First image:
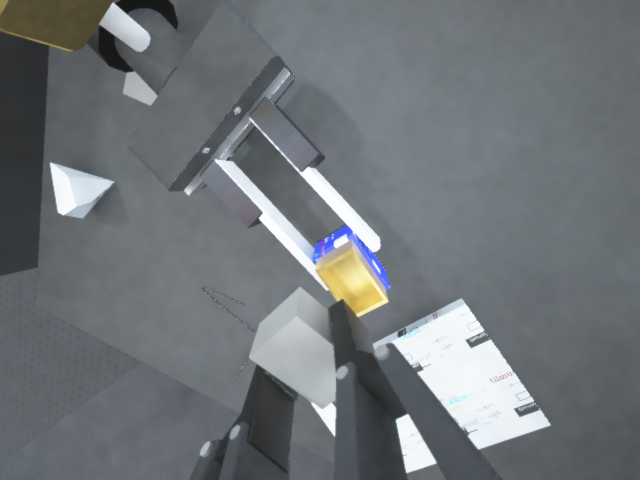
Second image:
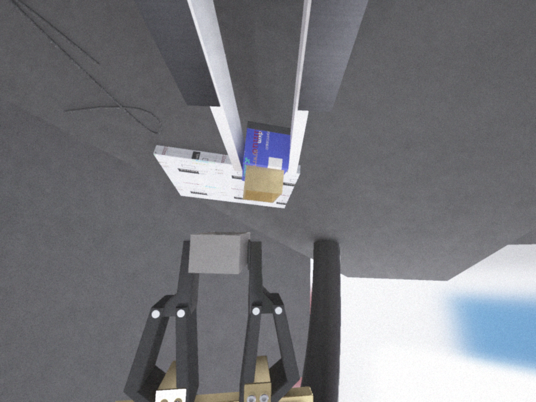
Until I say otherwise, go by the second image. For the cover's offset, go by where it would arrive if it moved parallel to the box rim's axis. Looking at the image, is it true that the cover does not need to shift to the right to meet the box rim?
No
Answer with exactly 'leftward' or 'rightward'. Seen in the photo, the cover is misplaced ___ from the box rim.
leftward
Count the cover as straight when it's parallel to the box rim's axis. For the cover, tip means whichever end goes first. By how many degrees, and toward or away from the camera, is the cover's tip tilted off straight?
4 degrees, toward the camera.
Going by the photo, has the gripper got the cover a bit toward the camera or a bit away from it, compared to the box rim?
A bit toward the camera, 3.5 mm.
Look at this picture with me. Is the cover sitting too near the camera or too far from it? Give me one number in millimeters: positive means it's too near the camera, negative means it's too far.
+3.5 mm
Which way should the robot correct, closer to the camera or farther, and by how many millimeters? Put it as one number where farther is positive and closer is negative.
+3.5 mm
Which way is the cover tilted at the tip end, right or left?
Left
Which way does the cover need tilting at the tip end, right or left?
Right
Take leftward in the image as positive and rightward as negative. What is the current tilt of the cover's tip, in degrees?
4°
